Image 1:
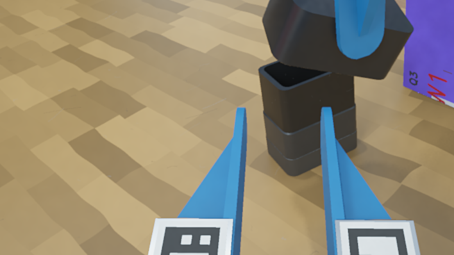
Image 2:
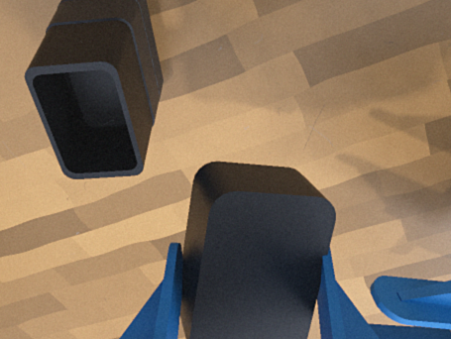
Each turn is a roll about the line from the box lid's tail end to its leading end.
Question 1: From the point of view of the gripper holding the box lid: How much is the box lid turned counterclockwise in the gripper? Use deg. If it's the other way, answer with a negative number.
-10
